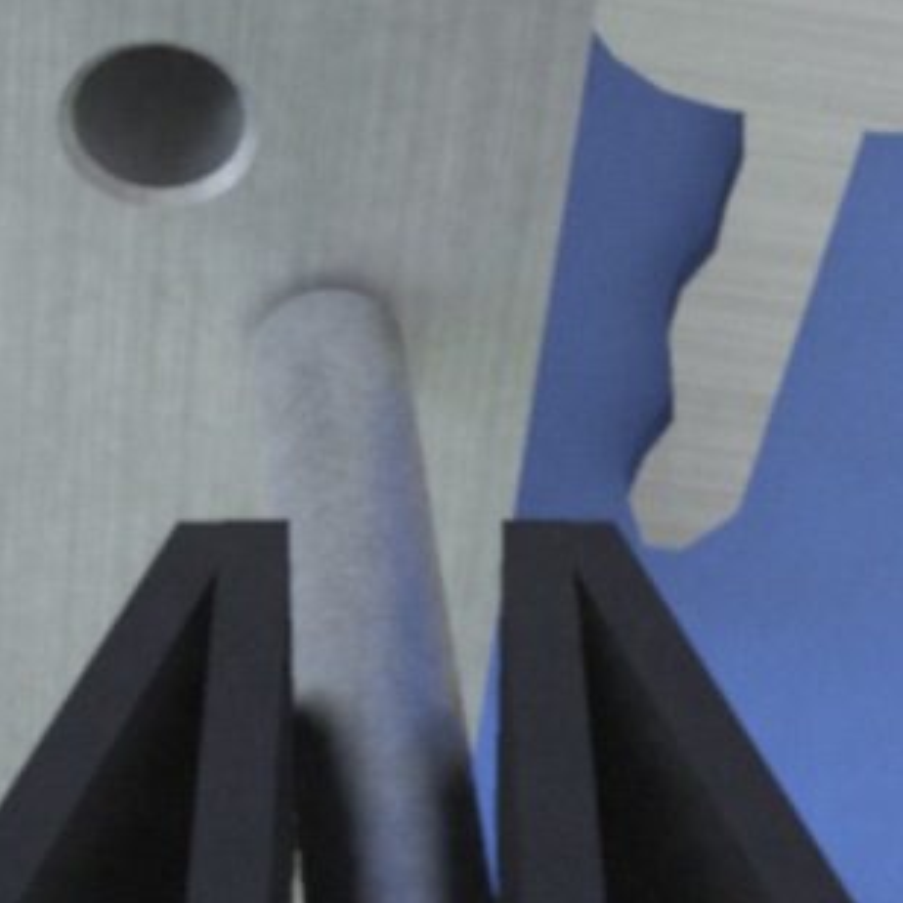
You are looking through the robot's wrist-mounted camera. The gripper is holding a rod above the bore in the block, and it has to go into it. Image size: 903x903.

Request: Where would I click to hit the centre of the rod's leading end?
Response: [328, 351]

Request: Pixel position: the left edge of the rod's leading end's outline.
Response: [251, 351]

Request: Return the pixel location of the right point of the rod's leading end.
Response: [404, 351]

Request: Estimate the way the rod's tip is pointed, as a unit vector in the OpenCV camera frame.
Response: [-0.10, -0.56, 0.83]

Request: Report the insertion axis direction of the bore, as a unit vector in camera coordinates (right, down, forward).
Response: [-0.01, -0.57, 0.82]

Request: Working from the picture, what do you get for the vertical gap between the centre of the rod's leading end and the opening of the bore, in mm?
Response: 0.4 mm

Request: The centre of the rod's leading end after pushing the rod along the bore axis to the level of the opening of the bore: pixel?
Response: [328, 344]

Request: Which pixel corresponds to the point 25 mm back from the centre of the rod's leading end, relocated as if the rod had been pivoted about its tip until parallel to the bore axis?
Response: [319, 895]

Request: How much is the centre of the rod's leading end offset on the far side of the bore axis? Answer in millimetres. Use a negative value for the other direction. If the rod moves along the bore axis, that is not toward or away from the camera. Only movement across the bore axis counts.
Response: 8.9

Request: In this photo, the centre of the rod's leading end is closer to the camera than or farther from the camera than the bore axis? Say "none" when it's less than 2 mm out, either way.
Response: farther

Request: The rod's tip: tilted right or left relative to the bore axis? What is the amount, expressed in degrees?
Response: left, 5°

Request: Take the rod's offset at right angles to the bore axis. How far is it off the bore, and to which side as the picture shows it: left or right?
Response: 6.3 mm to the right

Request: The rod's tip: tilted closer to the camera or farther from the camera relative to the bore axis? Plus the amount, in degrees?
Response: farther, 1°
